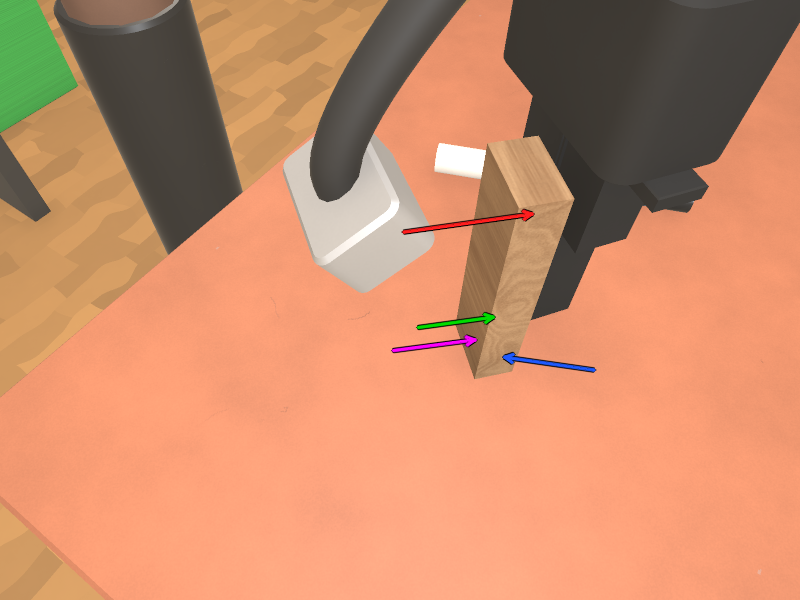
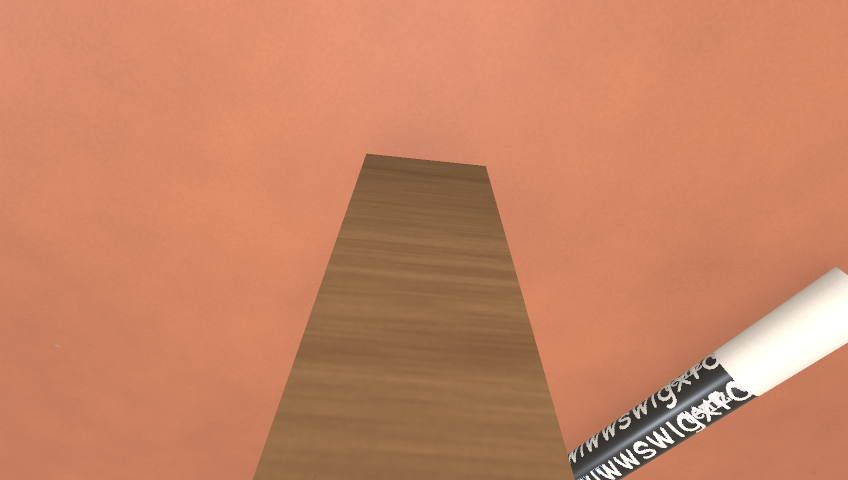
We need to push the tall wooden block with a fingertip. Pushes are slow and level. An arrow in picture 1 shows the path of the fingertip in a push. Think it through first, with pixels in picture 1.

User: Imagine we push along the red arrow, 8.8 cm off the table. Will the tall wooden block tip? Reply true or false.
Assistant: Center of mass: (501, 275)
Path: (404, 232) to (531, 214)
The push is 8.8 cm up, and the edge of the base is 0.9 cm past the center of mass.
Tipping takes table friction over about 0.1, and most tables have more.
Answer: true
